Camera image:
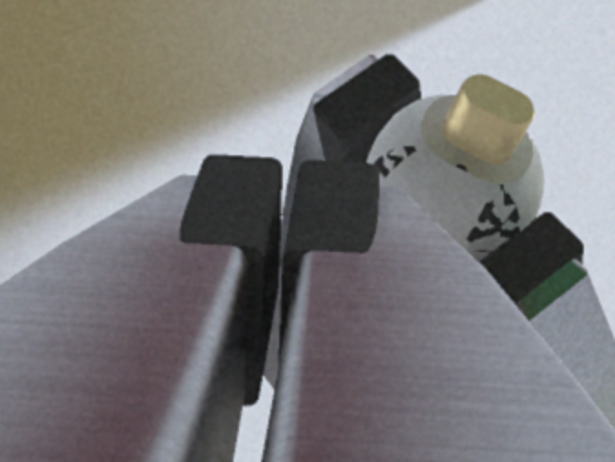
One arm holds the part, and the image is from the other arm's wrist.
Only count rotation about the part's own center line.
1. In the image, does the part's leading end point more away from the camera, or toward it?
toward
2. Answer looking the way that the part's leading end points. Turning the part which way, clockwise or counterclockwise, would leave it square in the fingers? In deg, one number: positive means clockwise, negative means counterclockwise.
-29.3
